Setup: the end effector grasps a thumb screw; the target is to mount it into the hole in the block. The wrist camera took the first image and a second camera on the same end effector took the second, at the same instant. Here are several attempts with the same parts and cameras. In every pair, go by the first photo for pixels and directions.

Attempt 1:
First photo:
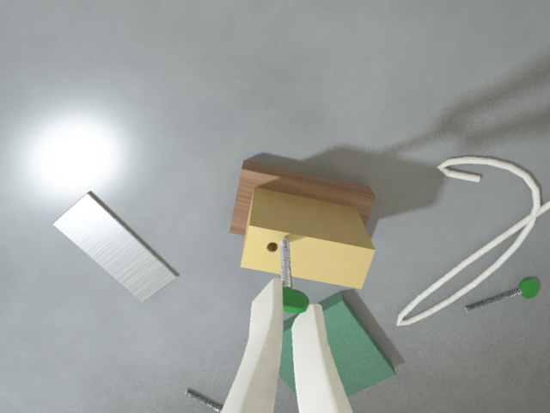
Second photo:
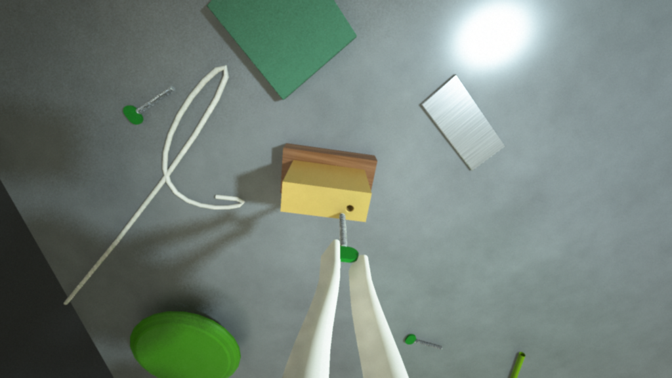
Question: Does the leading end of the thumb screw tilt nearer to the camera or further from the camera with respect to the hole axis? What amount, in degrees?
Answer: 0.0°
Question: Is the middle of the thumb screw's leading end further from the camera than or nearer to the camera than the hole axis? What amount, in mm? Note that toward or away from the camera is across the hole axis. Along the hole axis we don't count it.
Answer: 4 mm nearer
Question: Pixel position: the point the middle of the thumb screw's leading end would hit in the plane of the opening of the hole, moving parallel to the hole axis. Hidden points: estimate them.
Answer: [284, 239]
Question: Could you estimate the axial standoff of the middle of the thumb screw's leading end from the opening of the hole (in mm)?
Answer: 2

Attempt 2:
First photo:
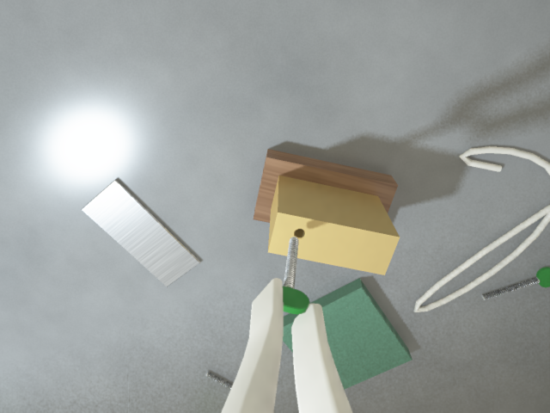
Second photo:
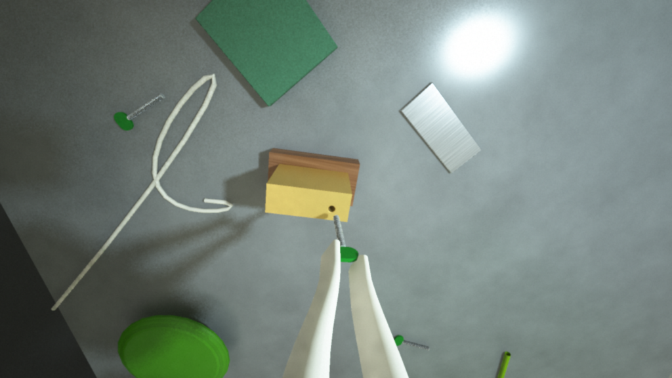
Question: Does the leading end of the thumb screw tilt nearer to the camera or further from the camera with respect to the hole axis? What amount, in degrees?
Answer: 0.8° further
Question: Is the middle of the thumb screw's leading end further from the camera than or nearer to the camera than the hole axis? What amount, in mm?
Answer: 2 mm nearer
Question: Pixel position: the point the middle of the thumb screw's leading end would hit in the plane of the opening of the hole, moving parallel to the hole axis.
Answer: [293, 230]
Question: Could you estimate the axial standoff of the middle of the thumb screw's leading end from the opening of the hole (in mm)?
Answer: 9

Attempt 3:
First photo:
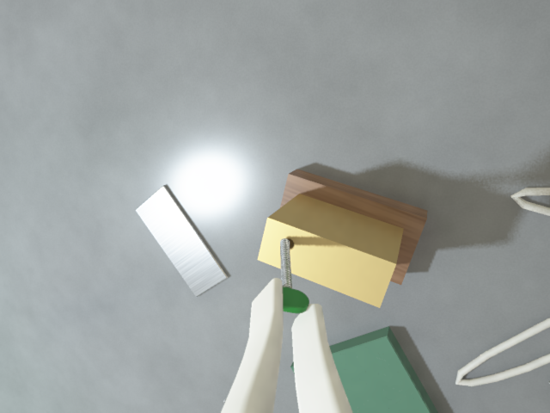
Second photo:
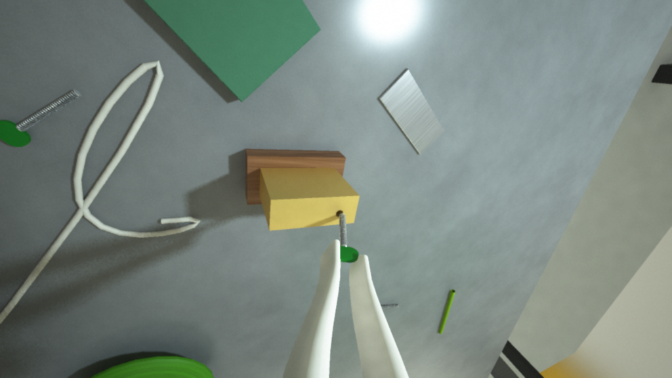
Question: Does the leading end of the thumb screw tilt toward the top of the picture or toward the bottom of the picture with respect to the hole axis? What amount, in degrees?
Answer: 7.7° up
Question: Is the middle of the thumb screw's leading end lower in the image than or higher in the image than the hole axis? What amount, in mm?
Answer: 1 mm higher
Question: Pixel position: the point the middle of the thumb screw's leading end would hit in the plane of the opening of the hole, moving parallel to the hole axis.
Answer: [285, 240]
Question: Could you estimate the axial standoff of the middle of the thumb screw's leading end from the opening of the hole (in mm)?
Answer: 1

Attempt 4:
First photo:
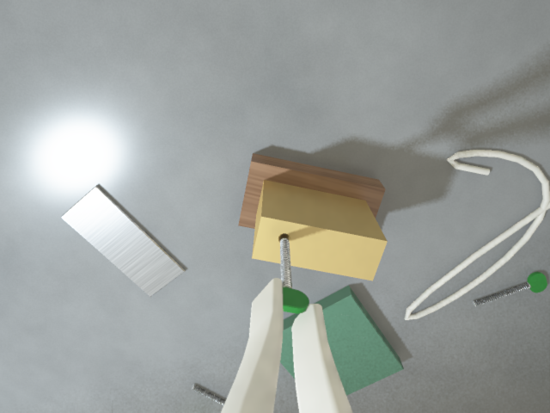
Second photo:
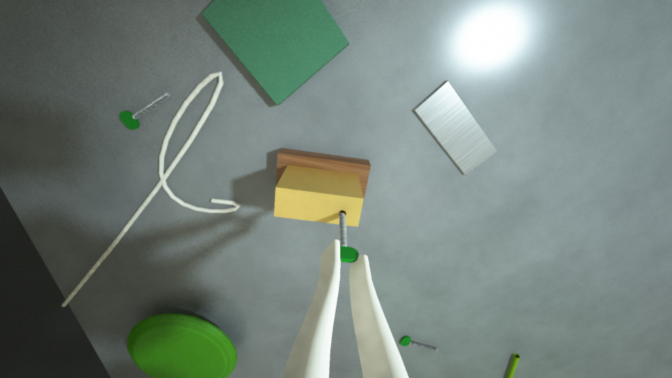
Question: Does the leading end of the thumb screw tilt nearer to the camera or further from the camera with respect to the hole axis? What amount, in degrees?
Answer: 0.0°
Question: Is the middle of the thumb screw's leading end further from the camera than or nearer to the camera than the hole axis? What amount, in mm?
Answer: 0 mm
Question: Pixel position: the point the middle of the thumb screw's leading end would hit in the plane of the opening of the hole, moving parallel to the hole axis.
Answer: [284, 238]
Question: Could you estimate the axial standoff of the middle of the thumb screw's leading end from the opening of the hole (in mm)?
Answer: 3
